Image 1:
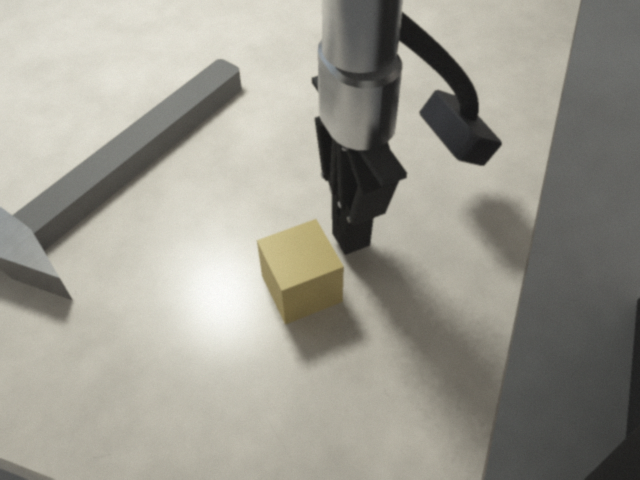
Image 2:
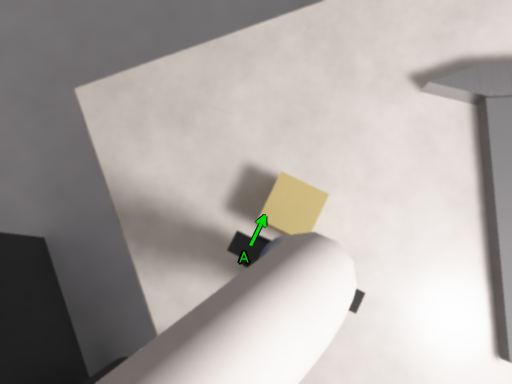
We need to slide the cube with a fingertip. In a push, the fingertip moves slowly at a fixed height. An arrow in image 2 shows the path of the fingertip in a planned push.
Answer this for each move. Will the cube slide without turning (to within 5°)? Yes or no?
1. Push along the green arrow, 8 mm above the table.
No
